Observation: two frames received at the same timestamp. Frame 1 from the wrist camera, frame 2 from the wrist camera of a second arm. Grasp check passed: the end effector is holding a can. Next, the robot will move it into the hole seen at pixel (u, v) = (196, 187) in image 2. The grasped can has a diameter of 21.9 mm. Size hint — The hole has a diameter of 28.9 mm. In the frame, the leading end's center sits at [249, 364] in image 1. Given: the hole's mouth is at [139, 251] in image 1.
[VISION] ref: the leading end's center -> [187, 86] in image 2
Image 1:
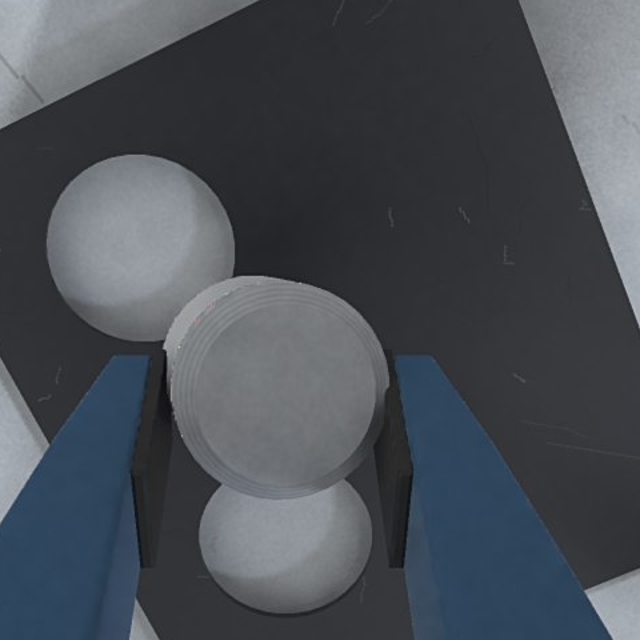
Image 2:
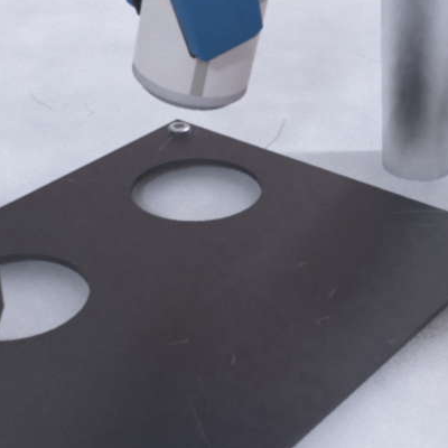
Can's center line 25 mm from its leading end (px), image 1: [283, 392]
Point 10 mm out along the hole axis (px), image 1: [130, 263]
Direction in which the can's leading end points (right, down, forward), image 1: [-0.16, -0.13, 0.98]
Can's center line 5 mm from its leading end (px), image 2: [192, 62]
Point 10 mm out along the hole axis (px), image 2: [194, 146]
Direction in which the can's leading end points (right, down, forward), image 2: [-0.20, 0.79, 0.57]
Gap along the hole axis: 32.1 mm
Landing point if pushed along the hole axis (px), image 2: [192, 232]
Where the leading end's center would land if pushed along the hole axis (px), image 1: [254, 307]
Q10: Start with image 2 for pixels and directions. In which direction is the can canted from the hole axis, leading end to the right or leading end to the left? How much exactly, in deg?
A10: Left, 11.9°
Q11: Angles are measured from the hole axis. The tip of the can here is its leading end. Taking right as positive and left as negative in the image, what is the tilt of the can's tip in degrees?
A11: -11.9°
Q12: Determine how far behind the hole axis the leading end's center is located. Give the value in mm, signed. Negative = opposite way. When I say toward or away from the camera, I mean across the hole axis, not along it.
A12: -19.3
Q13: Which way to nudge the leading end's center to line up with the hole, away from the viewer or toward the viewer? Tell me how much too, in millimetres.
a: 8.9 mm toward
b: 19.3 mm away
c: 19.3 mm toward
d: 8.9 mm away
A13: b
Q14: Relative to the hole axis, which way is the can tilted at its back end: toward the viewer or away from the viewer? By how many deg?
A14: Toward, 5.2°
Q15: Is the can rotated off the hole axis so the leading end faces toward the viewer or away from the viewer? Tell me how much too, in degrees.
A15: Away, 5.2°
